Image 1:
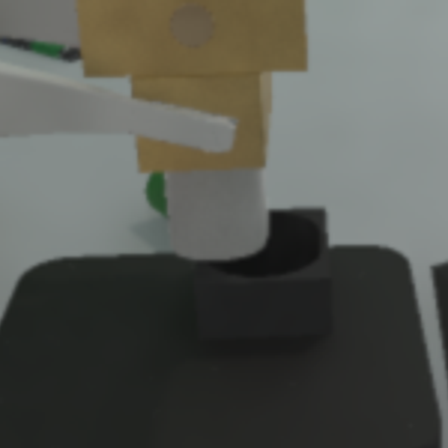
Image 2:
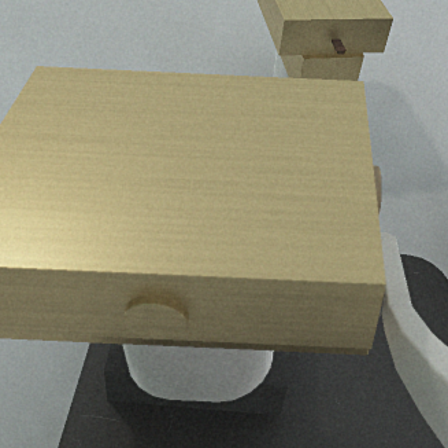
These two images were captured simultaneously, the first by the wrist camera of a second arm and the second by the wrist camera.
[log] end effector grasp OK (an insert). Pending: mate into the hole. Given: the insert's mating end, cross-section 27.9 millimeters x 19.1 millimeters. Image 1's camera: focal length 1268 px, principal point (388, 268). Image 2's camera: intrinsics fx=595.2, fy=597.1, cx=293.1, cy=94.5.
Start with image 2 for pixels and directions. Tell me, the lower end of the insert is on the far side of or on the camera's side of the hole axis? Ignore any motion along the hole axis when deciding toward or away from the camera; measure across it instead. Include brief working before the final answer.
Image 2: lower end at (201, 352), hole at (206, 315)
Image 1: lower end at (220, 238), hole at (264, 242)
Let g be the gap along the axis, d the offset away from image 2's camera, and s the offset to the right in image 2
s ≈ -0.3 mm
In image 2 it looks -6.7 mm out along the axis: 0.52 g + 0.86 d = -6.7
In image 1 it looks 1.4 mm out along the axis: 0.91 g + 0.01 d - 0.41 s = 1.4
Solving: g = 1.5 mm, d = -8.7 mm
So: camera's side
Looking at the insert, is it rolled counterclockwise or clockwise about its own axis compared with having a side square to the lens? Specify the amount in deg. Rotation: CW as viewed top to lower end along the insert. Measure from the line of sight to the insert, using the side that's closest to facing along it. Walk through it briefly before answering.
Across its lower end, its midline runs from (134, 349) to (268, 355)
Square to the camera, that would run from (132, 366) to (267, 340)
So it's rolled about 14° clockwise
So: clockwise, 14°
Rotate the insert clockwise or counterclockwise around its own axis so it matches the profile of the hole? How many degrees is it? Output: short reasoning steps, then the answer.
Across its lower end, its midline runs from (134, 349) to (268, 355)
Matched to the hole, that would run from (133, 350) to (268, 355)
So it's rolled about 0°
So: 0°
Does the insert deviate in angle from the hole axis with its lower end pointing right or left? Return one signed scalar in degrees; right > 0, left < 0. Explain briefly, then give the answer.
Lower end at (201, 352)
50 mm back along its center line: (181, 169)
If it were straight, that would be at (217, 171)
The difference has a component of 36.4 px left
At about 7.14 px/mm, that's 36.4 / 7.14 = 5.1 mm
Its top leans asin(5.1 / 50) = 6° that way, so its lower end points right
So: 6
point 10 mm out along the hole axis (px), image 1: (261, 197)
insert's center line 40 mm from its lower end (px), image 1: (206, 40)
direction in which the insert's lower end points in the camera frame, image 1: [0.02, 0.94, 0.34]
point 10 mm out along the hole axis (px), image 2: (208, 287)
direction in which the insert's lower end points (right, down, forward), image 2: [-0.04, 0.78, 0.62]
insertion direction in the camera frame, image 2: [-0.14, 0.78, 0.61]
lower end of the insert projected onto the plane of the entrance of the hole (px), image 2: (201, 356)
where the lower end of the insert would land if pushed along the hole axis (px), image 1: (220, 245)
